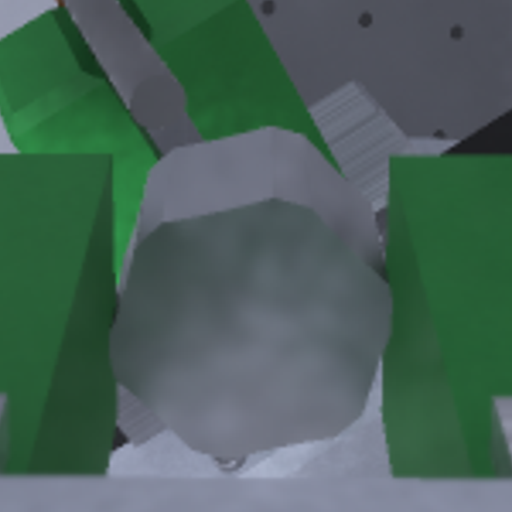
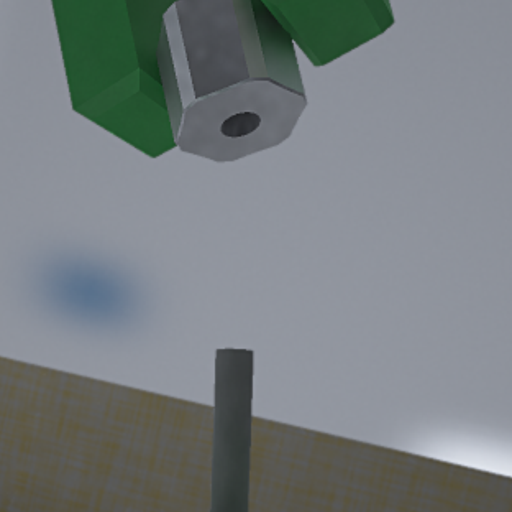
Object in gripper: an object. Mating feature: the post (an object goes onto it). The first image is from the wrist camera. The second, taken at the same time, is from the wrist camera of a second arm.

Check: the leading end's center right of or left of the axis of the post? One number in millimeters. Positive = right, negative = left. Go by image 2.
-0.3
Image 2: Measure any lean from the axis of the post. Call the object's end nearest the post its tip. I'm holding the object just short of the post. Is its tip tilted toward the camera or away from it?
Toward the camera.
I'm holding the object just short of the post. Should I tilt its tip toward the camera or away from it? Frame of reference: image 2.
Away from the camera.
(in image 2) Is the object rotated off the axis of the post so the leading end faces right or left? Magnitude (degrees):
14° right
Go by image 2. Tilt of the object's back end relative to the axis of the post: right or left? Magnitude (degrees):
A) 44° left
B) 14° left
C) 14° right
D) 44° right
B
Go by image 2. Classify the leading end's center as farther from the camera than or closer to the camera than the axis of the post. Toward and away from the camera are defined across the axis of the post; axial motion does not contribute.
closer
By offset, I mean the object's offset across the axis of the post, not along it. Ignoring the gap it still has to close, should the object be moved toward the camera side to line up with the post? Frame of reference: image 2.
No
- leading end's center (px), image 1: (250, 244)
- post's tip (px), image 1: (158, 102)
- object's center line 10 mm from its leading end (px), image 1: (250, 298)
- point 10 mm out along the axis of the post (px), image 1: (179, 134)
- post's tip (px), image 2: (234, 350)
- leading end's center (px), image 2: (240, 125)
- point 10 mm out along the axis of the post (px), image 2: (236, 286)
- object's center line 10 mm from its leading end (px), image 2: (227, 65)
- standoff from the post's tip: 34.2 mm
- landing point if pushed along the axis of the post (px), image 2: (233, 349)
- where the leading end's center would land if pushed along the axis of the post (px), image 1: (161, 112)
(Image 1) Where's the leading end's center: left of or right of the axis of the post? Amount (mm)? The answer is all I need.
0.3 mm right
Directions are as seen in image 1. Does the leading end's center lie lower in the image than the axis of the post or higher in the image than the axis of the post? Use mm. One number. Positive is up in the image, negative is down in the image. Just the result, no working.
-1.1
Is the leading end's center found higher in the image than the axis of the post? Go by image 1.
no
